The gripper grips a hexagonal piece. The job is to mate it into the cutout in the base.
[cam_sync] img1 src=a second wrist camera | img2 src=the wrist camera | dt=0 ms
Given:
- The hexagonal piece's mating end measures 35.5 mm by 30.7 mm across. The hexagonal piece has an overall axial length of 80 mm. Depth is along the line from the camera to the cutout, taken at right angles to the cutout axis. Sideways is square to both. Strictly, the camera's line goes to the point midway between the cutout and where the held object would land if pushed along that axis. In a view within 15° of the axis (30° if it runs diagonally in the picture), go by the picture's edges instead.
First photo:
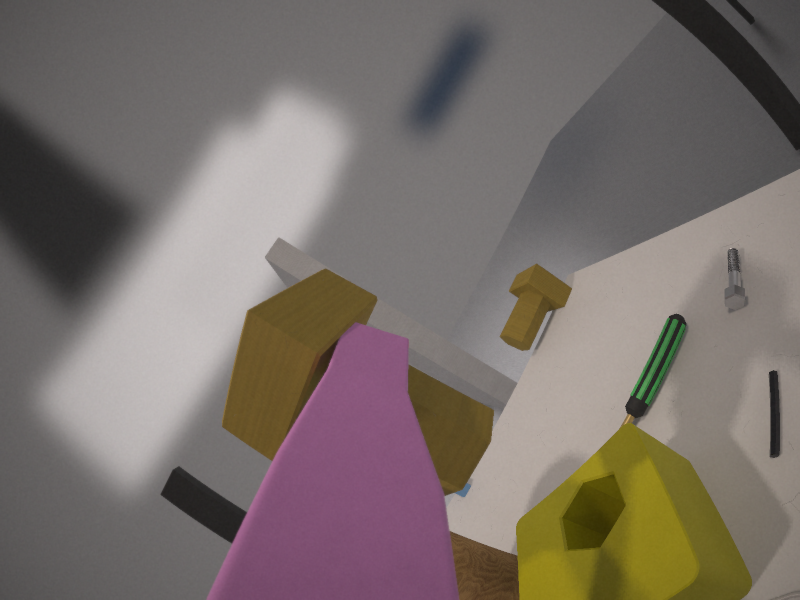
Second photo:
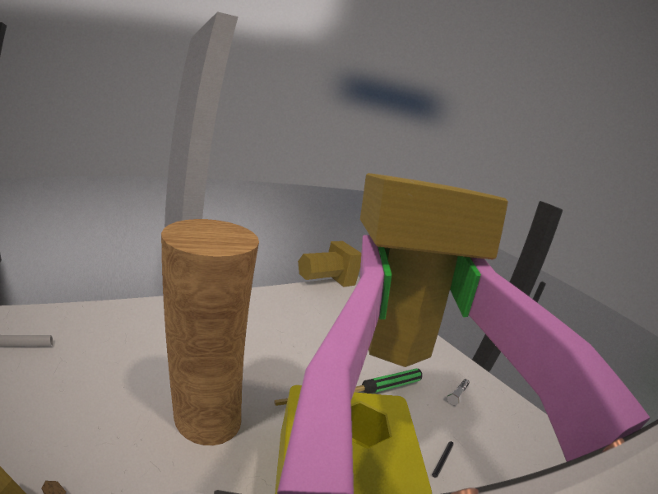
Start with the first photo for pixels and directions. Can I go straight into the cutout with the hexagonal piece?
Not yet. Swing the hexagonal piece's rear end 8° toward the camera, pivoting on its tip. Then push it straight in.
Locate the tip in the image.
(469, 454)
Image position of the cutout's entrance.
(590, 512)
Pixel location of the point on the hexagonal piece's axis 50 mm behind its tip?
(342, 386)
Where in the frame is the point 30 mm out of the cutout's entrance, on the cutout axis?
(537, 488)
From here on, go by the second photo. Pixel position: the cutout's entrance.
(363, 423)
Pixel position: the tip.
(397, 346)
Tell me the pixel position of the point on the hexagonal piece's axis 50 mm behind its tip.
(418, 249)
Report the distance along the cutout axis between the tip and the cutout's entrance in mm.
62 mm
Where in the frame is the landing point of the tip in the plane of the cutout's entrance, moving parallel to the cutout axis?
(363, 423)
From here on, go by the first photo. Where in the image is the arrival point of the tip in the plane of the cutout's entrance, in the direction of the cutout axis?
(589, 511)
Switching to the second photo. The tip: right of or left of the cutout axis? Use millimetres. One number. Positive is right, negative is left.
0
